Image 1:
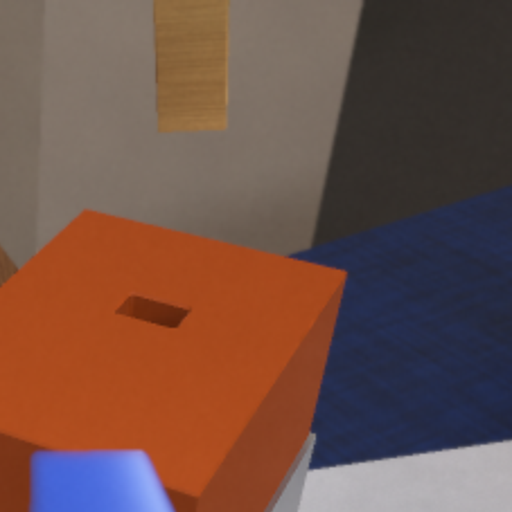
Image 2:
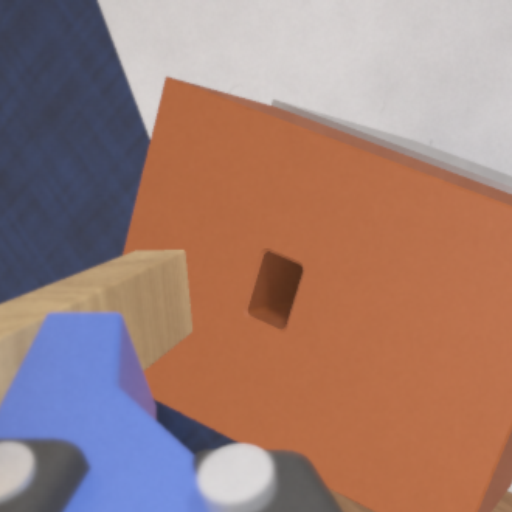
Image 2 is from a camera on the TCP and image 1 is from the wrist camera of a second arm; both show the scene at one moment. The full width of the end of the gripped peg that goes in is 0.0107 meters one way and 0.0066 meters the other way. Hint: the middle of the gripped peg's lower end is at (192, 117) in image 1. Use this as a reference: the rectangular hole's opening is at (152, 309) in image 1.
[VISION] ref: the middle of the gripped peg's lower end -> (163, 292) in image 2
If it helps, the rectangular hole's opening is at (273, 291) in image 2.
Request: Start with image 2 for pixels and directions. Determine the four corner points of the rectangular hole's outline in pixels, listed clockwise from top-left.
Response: (263, 249), (302, 266), (282, 331), (244, 314)

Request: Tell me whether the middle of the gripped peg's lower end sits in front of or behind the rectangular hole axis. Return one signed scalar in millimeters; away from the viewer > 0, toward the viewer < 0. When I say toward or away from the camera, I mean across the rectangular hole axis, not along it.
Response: -6.3

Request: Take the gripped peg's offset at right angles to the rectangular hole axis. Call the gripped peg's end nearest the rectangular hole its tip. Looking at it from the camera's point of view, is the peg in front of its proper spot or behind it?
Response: front

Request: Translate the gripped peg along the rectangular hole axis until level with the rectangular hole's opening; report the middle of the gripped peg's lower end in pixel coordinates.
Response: (303, 274)

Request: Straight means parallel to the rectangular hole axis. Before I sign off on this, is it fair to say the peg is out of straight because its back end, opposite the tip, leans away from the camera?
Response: No

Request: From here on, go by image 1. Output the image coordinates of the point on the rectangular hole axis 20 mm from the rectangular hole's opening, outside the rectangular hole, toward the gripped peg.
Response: (163, 210)

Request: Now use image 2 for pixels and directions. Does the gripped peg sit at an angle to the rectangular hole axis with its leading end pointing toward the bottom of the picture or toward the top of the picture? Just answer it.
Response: Up

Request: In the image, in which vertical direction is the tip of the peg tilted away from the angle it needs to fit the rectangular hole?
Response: Up

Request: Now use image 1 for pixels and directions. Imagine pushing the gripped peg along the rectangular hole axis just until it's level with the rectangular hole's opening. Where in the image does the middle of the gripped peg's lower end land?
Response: (166, 326)

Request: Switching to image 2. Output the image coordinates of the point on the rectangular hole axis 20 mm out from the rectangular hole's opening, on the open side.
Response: (209, 300)

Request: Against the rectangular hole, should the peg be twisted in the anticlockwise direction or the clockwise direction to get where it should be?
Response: clockwise

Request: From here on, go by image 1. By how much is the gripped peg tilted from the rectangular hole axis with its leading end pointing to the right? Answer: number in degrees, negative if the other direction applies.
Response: 6

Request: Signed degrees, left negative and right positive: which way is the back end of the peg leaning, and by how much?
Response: -6°
